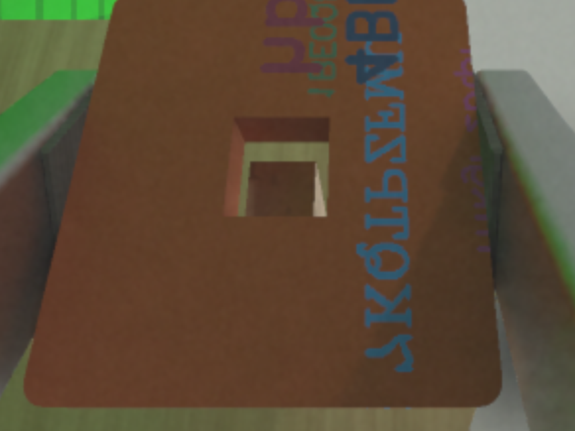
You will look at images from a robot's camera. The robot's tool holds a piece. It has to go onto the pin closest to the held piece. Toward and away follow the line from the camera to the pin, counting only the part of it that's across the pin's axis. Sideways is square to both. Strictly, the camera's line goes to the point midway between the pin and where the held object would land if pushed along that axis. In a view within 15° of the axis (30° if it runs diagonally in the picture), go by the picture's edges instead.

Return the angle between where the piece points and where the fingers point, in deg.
49 deg

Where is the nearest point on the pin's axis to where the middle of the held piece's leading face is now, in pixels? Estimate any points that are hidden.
(277, 187)

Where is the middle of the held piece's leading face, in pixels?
(286, 187)

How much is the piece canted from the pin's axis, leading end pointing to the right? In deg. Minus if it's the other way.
0

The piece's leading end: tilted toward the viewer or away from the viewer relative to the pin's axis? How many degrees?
0 deg

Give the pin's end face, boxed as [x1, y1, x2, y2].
[243, 161, 316, 230]

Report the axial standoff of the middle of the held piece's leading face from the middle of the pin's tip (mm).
2.7 mm

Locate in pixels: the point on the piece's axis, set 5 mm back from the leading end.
(280, 171)

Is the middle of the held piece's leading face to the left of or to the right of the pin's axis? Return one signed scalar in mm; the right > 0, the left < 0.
0.7

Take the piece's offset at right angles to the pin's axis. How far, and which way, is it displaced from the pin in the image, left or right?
0.7 mm right

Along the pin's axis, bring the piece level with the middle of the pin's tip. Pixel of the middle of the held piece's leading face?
(288, 195)
